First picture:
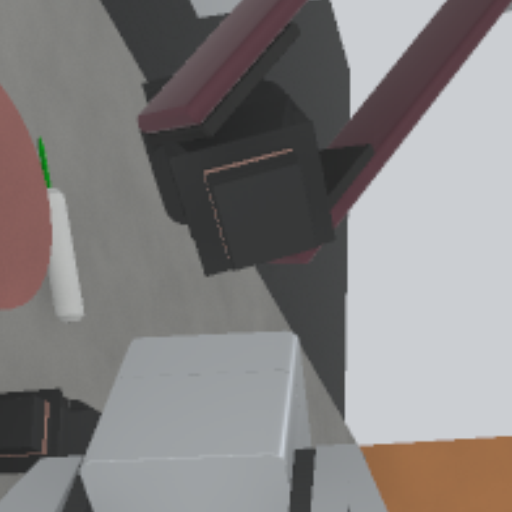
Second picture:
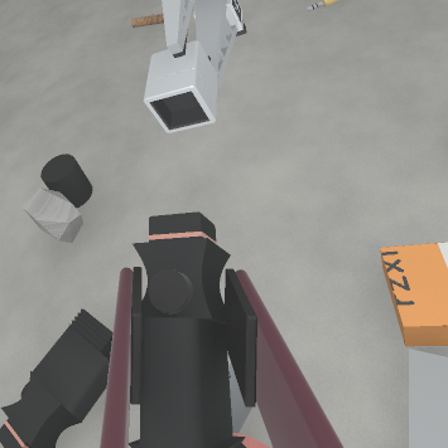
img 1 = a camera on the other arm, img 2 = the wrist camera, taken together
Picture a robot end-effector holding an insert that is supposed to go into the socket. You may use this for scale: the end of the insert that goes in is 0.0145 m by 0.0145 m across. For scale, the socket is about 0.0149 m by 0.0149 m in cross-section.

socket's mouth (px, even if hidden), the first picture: [226, 404]
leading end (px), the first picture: [266, 218]
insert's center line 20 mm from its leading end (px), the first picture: [244, 179]
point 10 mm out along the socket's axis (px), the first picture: [235, 362]
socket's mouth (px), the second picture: [179, 111]
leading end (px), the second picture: [182, 220]
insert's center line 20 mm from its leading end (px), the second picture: [185, 297]
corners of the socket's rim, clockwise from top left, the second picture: [151, 103], [190, 92], [207, 120], [170, 129]
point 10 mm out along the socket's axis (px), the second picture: [177, 133]
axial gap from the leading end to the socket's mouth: 0.0443 m
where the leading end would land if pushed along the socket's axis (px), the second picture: [192, 104]
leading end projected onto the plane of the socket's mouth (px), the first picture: [236, 364]
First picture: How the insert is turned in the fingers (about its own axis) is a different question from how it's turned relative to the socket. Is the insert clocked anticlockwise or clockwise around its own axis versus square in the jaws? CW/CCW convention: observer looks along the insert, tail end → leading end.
anticlockwise
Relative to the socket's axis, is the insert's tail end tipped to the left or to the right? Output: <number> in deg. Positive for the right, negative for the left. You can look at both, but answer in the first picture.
-15
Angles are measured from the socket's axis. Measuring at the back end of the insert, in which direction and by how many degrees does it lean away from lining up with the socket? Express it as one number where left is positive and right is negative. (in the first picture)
+15°
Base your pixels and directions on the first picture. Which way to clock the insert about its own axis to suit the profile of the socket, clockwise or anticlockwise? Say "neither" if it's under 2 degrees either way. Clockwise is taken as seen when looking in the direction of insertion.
anticlockwise
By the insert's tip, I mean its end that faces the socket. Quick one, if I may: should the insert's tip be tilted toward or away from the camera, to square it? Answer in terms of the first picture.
Away
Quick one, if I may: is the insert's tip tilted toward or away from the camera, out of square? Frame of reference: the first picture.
Toward
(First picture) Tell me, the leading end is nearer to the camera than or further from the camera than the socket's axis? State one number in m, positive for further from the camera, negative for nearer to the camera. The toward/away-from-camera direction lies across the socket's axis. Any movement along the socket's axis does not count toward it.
-0.0060
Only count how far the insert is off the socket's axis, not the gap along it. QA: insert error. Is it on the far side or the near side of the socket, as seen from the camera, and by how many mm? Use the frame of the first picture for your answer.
Near side, 6.0 mm
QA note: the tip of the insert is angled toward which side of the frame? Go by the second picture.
Left
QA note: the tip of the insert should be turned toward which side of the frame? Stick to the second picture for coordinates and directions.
Right
